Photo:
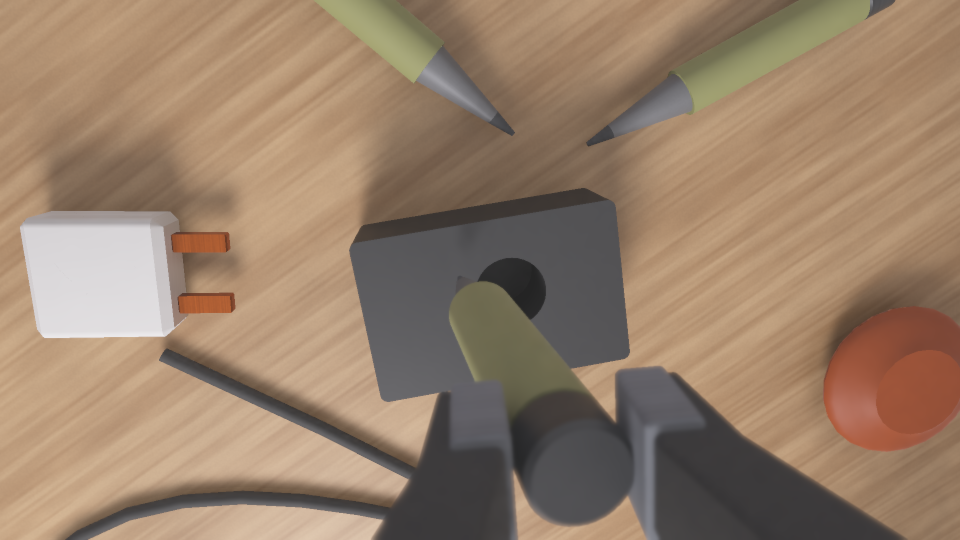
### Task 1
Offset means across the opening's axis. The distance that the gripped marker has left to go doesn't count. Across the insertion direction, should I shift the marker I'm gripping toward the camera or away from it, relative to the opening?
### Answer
I should shift it away from the camera.
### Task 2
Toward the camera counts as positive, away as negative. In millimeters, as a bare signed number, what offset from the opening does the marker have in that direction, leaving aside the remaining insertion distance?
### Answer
12.4
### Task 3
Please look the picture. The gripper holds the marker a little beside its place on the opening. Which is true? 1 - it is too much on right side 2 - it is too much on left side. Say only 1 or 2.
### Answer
2
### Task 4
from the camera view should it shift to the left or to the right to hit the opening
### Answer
to the right
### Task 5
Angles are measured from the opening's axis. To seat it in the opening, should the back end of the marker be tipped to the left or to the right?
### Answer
left
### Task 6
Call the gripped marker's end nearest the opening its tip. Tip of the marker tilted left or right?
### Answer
Left
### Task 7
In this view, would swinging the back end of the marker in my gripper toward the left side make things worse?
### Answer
No
